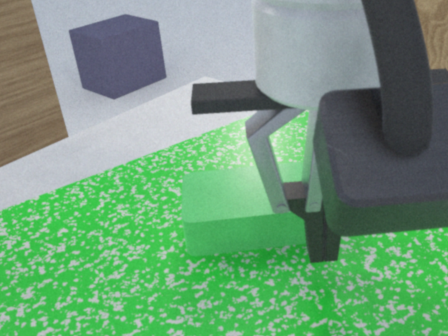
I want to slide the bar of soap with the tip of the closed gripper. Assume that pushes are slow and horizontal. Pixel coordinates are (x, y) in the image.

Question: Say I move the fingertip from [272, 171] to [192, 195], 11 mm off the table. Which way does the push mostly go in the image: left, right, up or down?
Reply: left

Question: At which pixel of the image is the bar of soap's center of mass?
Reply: [252, 205]

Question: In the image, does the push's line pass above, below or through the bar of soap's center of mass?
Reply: Above it

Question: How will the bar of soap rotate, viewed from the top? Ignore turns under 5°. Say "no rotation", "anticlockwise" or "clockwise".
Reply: anticlockwise
